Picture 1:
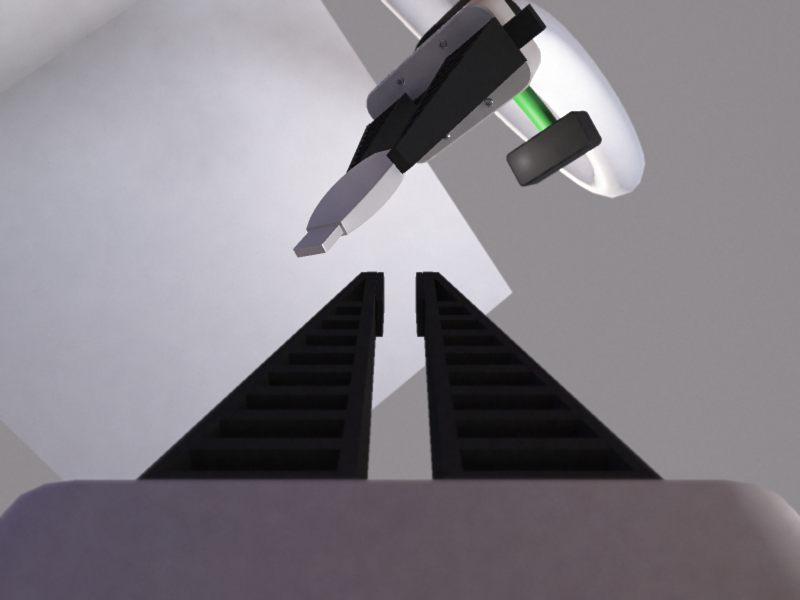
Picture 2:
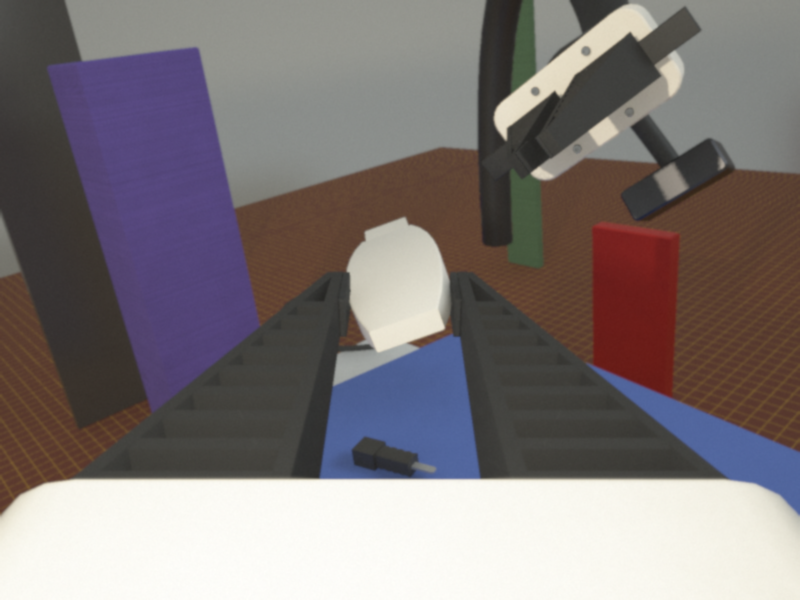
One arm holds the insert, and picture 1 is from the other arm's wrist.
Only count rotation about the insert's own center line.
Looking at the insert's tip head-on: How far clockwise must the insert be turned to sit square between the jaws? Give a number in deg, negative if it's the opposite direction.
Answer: -19
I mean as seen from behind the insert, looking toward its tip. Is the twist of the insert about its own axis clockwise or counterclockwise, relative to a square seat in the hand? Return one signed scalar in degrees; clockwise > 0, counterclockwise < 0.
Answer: -19
